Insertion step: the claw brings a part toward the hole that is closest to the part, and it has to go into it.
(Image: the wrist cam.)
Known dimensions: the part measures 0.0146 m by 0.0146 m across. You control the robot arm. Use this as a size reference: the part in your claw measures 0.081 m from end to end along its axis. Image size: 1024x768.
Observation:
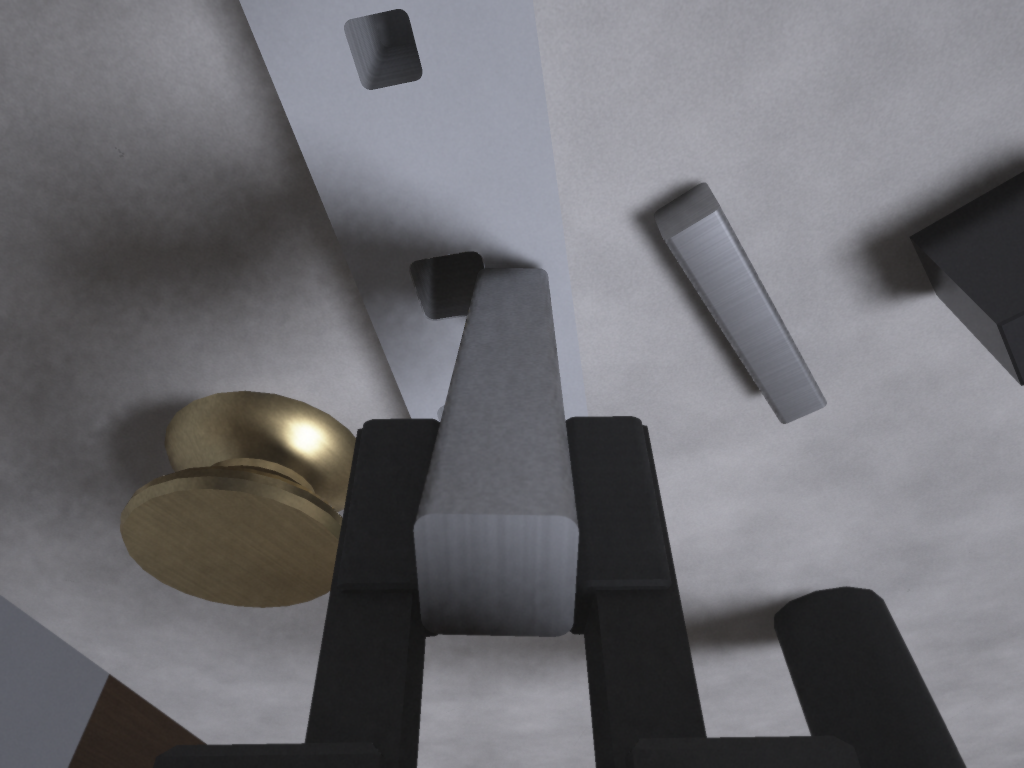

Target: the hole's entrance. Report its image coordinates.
(452, 287)
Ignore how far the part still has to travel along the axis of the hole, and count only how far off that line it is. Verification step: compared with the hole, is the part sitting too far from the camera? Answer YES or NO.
YES
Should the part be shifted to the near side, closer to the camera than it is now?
Yes
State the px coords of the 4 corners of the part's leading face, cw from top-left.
(476, 268), (548, 268), (546, 335), (478, 334)
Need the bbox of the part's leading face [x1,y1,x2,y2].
[476, 268, 548, 335]
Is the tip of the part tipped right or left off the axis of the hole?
right
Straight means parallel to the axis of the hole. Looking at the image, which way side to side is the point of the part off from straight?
Right
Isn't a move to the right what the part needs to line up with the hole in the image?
No
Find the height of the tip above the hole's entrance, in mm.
4.0
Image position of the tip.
(512, 302)
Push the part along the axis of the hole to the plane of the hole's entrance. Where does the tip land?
(512, 291)
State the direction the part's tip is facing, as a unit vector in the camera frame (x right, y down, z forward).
[0.03, -0.44, 0.90]
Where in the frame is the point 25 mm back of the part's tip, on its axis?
(509, 348)
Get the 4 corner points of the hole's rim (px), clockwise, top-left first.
(407, 262), (479, 250), (494, 310), (427, 321)
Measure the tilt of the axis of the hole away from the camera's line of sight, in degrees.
33.7
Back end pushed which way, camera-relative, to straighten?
Away from the camera.
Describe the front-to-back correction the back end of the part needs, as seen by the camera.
Leaning away from the camera
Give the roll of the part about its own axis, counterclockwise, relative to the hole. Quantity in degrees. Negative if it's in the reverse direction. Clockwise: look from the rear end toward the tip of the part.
-10.2
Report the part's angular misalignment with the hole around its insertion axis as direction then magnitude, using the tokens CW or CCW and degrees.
CW 10.2
